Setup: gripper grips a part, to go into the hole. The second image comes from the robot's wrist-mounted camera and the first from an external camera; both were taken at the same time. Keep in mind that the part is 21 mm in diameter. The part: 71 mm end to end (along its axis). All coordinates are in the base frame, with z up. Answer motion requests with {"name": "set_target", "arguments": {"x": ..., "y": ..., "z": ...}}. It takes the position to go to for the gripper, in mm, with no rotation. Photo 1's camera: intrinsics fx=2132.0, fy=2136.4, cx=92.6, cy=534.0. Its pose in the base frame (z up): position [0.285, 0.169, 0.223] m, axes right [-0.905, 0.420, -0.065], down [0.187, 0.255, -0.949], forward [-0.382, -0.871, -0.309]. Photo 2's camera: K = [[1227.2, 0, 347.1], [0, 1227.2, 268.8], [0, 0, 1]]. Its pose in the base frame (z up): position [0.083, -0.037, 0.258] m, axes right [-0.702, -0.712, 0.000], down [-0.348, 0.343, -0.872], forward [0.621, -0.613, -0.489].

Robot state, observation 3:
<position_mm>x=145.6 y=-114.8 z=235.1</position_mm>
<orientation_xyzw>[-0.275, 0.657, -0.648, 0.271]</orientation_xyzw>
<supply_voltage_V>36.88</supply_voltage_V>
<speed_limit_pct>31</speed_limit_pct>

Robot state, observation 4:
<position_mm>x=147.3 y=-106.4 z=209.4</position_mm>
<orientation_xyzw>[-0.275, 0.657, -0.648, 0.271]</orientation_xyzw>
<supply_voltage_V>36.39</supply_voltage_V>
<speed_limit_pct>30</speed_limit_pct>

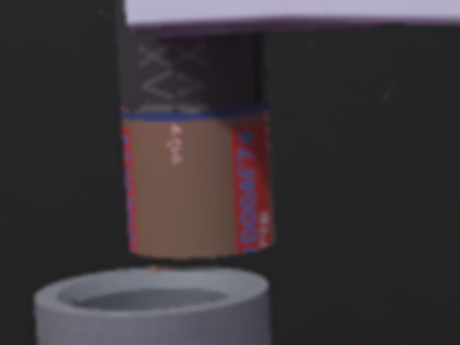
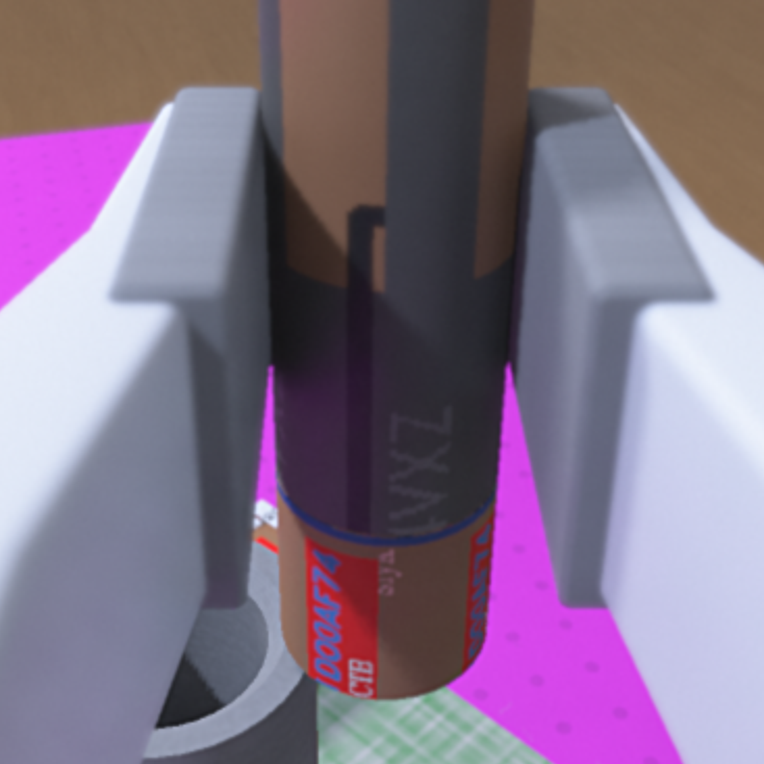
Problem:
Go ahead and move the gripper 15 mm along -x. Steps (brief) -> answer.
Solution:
Now at x=147.3 y=-106.4 z=209.4
Move by x=-15.0 y=0.0 z=0.0
x: 147.3 - 15.0 = 132.3
y: -106.4 + 0.0 = -106.4
z: 209.4 + 0.0 = 209.4
So: {"name": "set_target", "arguments": {"x": 132.3, "y": -106.4, "z": 209.4}}
